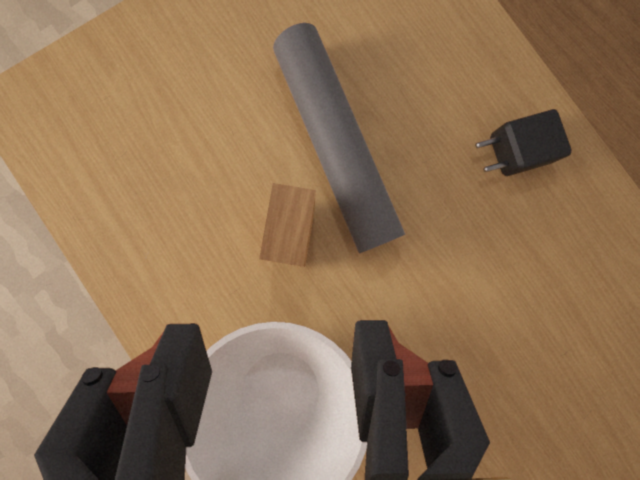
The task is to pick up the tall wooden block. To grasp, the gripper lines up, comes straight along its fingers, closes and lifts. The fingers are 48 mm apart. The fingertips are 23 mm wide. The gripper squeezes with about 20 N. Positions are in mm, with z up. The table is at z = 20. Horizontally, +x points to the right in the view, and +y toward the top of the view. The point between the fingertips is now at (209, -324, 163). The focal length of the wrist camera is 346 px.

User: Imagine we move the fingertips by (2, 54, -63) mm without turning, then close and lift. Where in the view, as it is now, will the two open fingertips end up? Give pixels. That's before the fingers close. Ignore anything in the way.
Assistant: (249, 215) and (341, 214)

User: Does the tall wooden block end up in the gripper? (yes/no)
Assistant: no

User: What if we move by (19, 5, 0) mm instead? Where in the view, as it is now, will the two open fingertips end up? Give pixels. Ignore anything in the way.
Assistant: (265, 332) and (409, 329)

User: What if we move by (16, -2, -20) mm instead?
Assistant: (264, 342) and (387, 340)

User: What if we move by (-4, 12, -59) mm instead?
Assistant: (235, 297) and (330, 295)

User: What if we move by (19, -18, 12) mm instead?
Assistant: (260, 420) and (423, 416)

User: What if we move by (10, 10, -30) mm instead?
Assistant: (253, 307) and (367, 306)

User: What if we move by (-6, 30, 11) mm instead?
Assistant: (180, 256) and (337, 255)

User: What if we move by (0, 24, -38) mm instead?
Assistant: (233, 273) and (341, 272)
